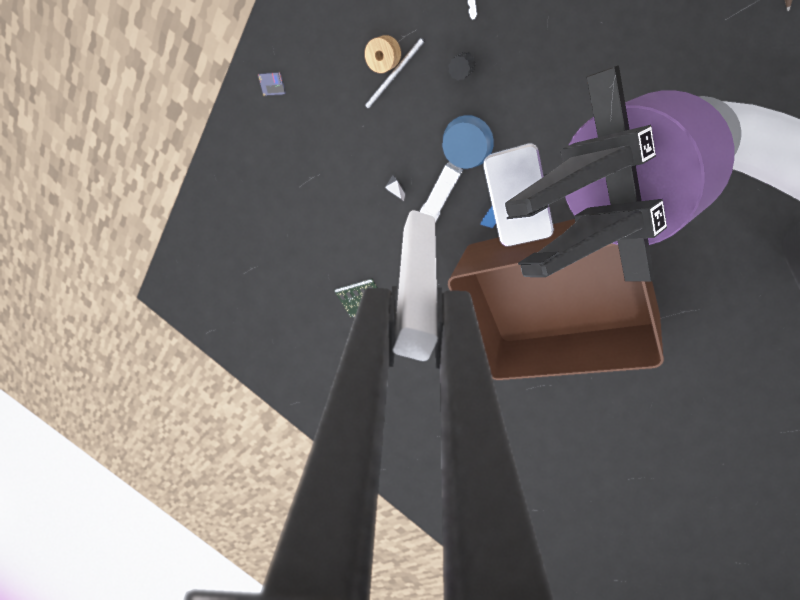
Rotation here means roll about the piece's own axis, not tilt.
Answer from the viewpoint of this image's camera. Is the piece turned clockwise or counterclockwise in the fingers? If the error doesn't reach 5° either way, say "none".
Clockwise

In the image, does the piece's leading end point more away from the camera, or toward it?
Away

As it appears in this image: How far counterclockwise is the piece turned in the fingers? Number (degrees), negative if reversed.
-16

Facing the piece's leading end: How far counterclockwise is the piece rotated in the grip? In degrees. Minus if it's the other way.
+16

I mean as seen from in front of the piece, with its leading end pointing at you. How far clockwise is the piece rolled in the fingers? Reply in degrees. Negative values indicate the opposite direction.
-16
